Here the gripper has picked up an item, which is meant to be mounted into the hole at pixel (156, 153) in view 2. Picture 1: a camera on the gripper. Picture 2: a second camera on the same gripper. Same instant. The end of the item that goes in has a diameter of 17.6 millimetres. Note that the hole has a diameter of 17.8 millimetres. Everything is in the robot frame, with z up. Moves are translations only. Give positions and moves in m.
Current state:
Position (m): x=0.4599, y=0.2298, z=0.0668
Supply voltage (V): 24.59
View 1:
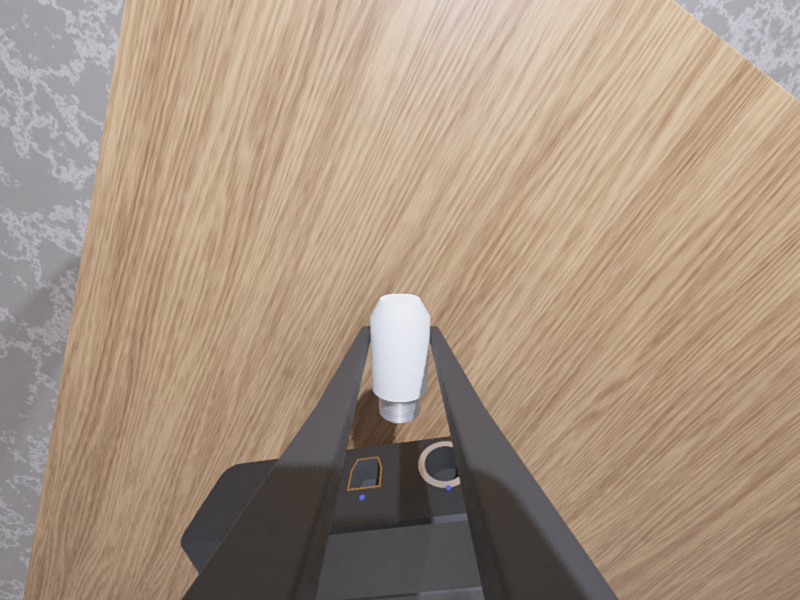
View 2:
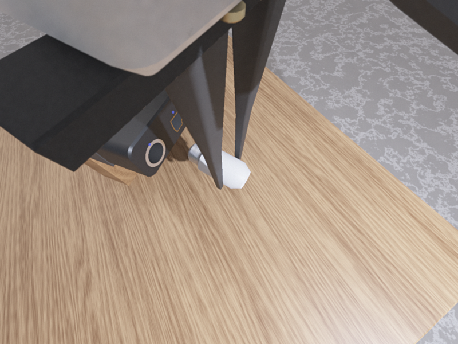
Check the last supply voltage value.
24.59 V
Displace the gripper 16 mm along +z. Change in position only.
x=0.0000, y=0.0000, z=0.0160
